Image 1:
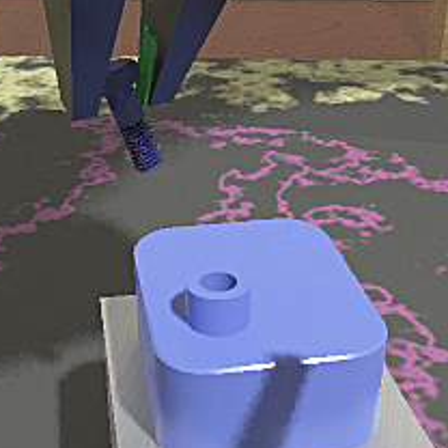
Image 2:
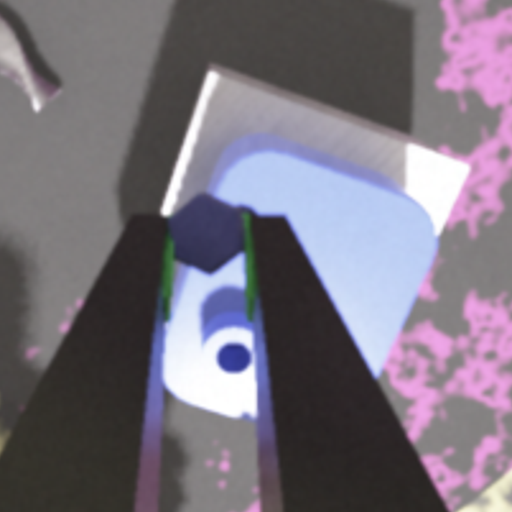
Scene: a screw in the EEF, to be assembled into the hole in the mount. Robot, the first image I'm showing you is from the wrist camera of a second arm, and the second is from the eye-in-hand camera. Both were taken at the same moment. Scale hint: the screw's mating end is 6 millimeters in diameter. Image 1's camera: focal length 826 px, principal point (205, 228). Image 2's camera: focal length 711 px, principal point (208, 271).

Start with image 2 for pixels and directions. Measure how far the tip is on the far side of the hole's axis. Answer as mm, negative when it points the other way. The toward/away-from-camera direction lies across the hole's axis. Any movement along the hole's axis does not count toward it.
-28.7
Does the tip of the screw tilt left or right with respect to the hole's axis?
right
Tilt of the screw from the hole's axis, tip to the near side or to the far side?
far side
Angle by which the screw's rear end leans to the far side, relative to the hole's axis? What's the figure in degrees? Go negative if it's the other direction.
-12
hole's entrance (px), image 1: (218, 281)
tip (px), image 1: (150, 166)
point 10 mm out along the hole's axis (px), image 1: (218, 233)
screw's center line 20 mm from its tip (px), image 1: (112, 75)
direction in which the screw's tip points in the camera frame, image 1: [0.33, 0.84, 0.43]
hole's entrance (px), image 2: (234, 358)
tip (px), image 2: (243, 222)
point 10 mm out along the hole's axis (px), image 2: (235, 383)
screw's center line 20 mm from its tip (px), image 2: (206, 234)
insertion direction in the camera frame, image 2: [0.00, -0.32, 0.95]
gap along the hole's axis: 11.8 mm
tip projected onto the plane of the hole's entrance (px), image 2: (240, 205)
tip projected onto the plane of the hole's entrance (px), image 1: (152, 218)
